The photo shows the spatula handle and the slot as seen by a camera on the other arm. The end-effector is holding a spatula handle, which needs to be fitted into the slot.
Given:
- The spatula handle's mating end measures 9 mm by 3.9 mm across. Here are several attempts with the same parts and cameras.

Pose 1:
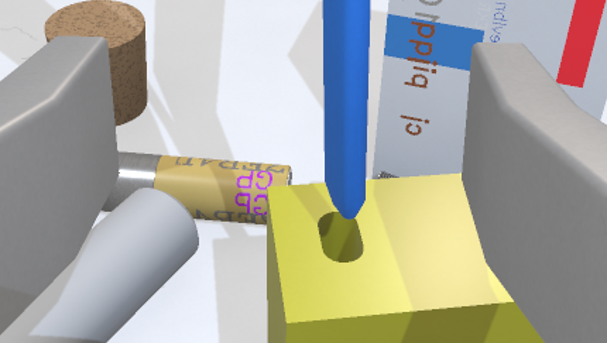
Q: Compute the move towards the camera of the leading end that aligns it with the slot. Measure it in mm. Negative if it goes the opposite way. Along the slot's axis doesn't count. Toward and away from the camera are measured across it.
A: -1.4
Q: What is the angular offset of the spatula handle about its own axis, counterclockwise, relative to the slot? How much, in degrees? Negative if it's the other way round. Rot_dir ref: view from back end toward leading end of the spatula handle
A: 19
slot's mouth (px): (340, 236)
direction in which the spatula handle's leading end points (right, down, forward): [0.00, 0.80, 0.61]

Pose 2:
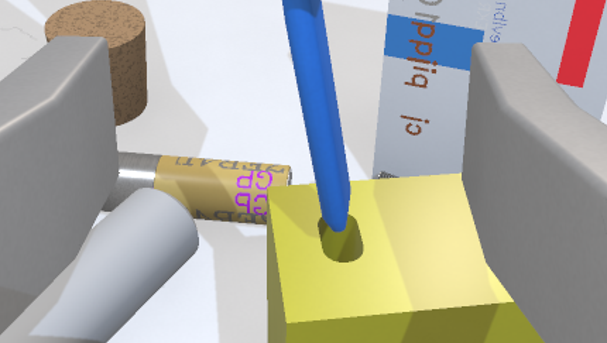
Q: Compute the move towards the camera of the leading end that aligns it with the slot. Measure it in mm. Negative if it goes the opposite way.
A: -1.9
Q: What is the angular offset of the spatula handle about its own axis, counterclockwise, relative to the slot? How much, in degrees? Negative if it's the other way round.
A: -16
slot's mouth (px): (340, 236)
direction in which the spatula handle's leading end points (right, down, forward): [0.12, 0.76, 0.64]

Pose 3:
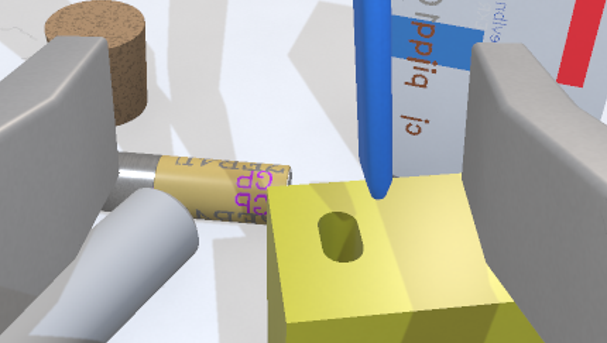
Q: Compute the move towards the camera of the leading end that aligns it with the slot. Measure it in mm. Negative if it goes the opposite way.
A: -0.6
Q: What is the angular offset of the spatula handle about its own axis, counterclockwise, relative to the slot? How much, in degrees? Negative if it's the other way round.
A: 3
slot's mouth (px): (340, 236)
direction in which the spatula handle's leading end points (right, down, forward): [0.04, 0.80, 0.60]

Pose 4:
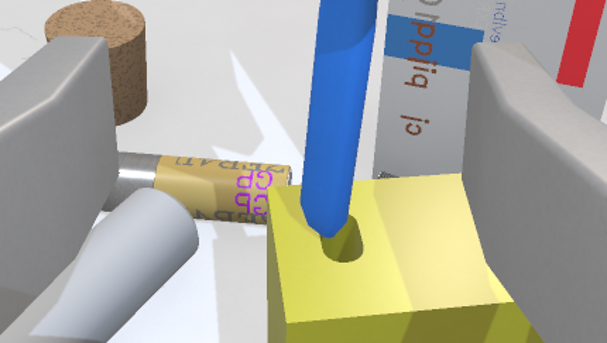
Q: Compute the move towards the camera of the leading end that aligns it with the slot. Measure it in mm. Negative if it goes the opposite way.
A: -0.2
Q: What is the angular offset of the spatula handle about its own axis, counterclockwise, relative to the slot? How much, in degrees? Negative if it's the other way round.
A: 39
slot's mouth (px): (340, 236)
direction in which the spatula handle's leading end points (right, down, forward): [-0.10, 0.78, 0.61]

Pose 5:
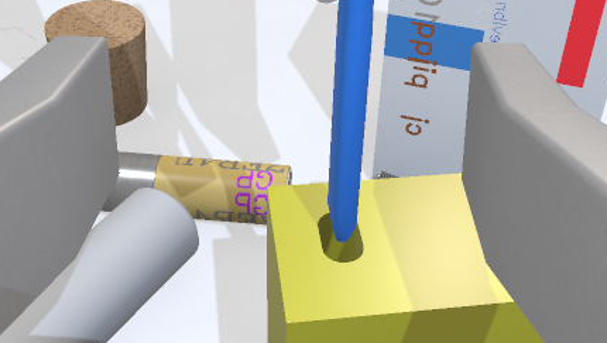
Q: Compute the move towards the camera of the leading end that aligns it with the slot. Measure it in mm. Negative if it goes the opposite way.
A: 0.4
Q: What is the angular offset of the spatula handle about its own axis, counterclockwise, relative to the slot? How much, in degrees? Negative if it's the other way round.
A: 0
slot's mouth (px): (340, 236)
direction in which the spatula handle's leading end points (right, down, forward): [-0.05, 0.79, 0.61]

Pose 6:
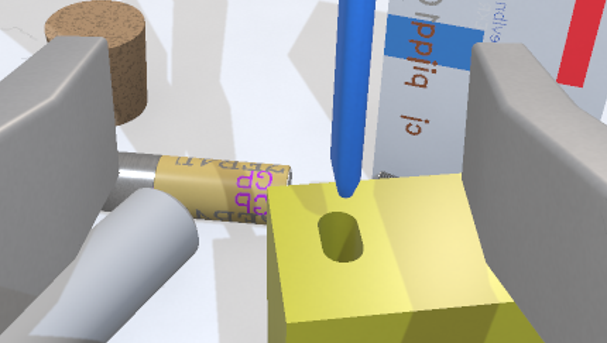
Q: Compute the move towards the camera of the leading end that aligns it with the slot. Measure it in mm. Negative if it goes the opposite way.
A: 0.0
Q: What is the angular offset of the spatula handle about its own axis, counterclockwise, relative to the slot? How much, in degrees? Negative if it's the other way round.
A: 0
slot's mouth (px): (340, 236)
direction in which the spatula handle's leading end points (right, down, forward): [-0.05, 0.79, 0.61]

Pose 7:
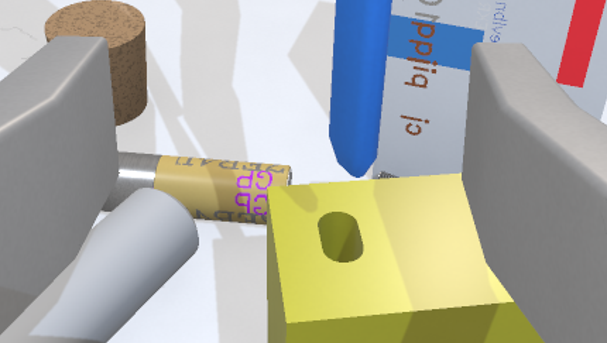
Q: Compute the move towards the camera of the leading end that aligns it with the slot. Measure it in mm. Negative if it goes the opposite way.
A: -5.7
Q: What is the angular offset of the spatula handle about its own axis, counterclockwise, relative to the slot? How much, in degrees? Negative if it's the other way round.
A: 26
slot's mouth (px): (340, 236)
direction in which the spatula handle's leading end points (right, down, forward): [-0.05, 0.79, 0.61]

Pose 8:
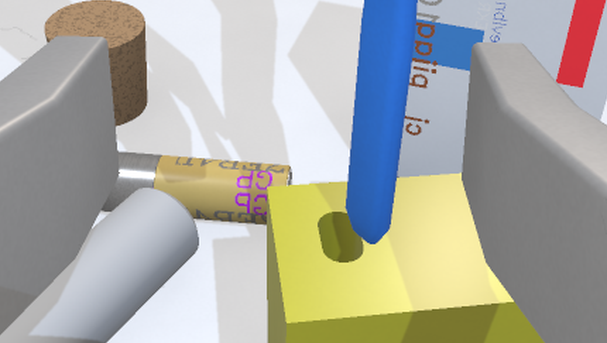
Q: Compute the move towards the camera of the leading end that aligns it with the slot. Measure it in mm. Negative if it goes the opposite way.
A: 0.7
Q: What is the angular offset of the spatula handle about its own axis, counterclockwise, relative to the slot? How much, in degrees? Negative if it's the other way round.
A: 31
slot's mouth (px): (340, 236)
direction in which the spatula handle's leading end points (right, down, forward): [-0.06, 0.79, 0.61]
